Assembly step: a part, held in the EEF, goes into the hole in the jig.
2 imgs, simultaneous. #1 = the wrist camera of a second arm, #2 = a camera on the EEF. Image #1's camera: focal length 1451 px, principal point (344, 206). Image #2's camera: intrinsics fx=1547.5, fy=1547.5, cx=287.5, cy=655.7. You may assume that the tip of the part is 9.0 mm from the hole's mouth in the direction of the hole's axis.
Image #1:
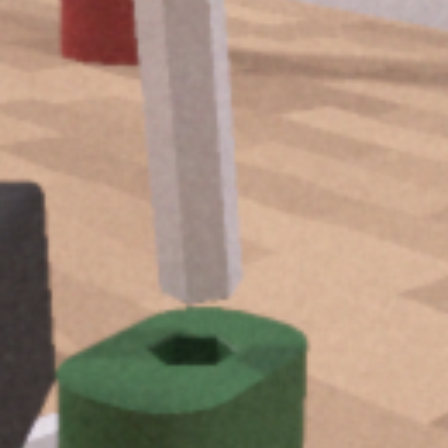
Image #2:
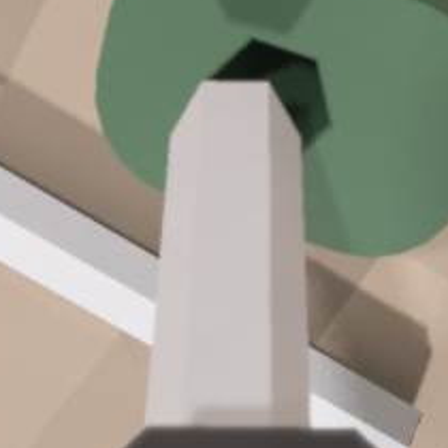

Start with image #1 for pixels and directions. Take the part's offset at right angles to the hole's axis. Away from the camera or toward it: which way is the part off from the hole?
away
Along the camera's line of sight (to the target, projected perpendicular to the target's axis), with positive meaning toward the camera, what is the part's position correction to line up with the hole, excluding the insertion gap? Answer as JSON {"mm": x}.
{"mm": 1.7}
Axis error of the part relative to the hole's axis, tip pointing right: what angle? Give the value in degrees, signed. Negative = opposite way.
5
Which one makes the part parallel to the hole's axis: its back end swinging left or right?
right
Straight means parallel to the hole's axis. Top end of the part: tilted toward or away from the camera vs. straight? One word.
toward
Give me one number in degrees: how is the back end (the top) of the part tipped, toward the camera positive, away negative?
+6°
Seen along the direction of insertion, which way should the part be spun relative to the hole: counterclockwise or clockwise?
It should be spun clockwise.
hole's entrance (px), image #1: (192, 349)
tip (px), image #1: (201, 287)
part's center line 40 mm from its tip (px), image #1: (181, 21)
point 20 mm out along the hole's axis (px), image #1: (194, 218)
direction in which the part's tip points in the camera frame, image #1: [0.03, 0.92, 0.40]
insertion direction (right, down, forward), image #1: [-0.04, 0.96, 0.29]
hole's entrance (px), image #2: (268, 103)
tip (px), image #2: (235, 134)
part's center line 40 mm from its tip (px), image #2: (229, 380)
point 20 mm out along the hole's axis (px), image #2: (240, 194)
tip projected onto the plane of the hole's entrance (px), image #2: (248, 96)
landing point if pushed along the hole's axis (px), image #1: (201, 344)
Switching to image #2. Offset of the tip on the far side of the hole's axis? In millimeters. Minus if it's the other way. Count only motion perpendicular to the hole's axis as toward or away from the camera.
0.0
